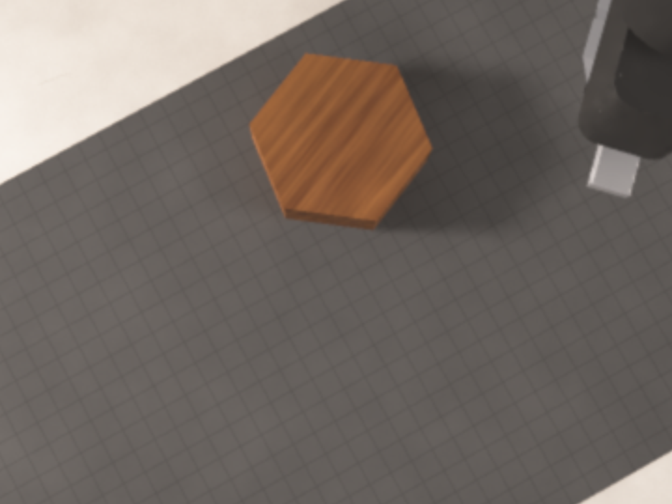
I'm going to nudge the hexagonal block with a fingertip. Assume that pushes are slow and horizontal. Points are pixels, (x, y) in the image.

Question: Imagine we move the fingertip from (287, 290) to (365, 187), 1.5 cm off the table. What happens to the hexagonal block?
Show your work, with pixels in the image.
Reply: In the image, it goes mostly up.
The center of mass is at (339, 143).
The push's line passes right of the center of mass.
Pushing up, right of the center of mass, turns it counterclockwise.
Answer: It slides, and turns counterclockwise by about 15° (seen from above).
